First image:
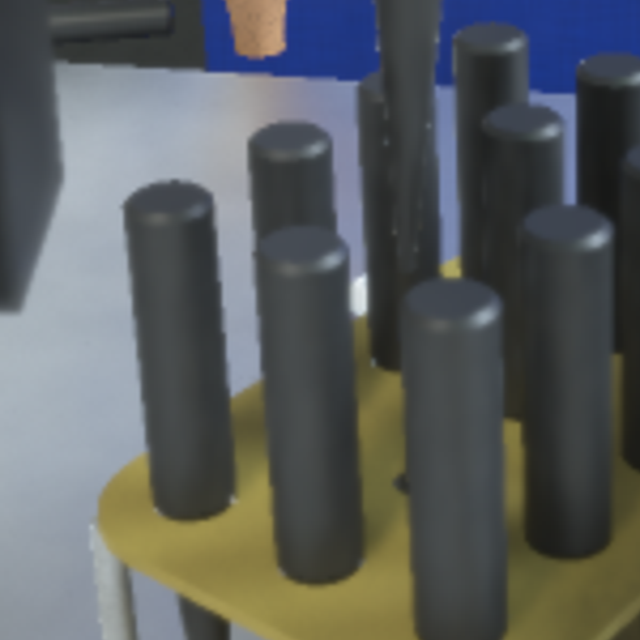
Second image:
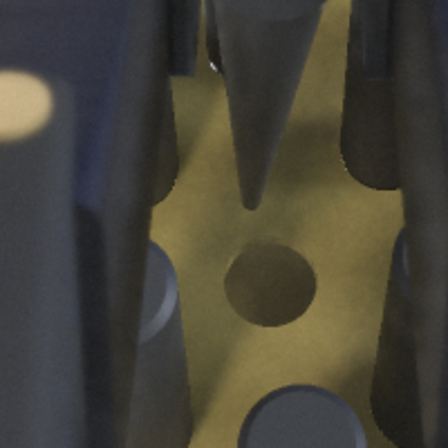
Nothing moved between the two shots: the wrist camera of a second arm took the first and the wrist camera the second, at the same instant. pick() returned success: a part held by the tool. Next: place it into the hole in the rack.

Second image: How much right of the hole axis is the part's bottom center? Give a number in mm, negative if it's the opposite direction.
-2.2
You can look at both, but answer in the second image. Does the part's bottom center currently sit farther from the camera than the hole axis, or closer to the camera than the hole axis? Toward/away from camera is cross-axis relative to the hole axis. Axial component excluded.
closer
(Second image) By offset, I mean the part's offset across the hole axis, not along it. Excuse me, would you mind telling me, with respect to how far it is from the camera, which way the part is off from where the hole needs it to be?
Too near the camera
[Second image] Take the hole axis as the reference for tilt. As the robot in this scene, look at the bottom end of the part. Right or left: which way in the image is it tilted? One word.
left
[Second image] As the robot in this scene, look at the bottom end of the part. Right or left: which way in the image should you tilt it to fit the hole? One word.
right
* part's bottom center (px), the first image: [406, 269]
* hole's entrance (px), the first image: [431, 474]
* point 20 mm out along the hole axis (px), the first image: [426, 353]
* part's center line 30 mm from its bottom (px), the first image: [408, 64]
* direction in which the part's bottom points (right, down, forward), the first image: [-0.01, 0.94, 0.35]
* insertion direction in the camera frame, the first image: [0.04, 0.94, 0.35]
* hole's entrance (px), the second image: [270, 280]
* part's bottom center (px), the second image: [251, 200]
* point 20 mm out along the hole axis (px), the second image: [270, 219]
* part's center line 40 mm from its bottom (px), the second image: [266, 22]
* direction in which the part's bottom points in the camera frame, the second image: [-0.05, 0.60, 0.80]
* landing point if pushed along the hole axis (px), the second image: [253, 315]
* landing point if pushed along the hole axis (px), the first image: [416, 493]
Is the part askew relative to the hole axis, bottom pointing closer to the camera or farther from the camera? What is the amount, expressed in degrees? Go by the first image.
0°
